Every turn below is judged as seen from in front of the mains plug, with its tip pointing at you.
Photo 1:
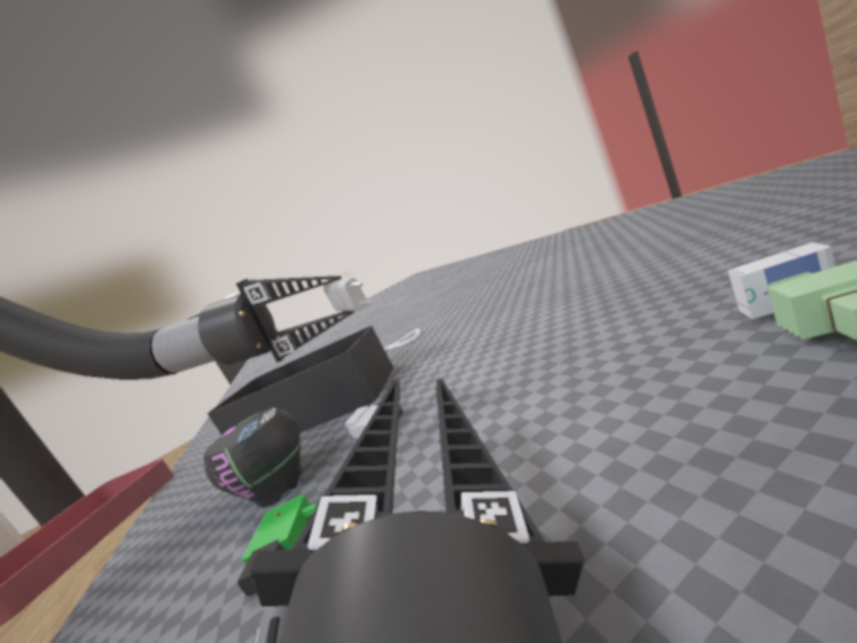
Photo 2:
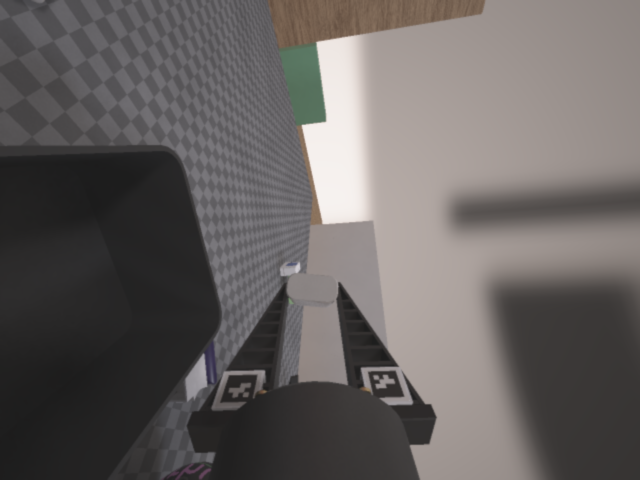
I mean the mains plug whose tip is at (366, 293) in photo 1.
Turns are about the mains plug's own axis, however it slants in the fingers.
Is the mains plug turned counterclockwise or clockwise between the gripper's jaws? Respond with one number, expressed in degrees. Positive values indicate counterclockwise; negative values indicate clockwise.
6
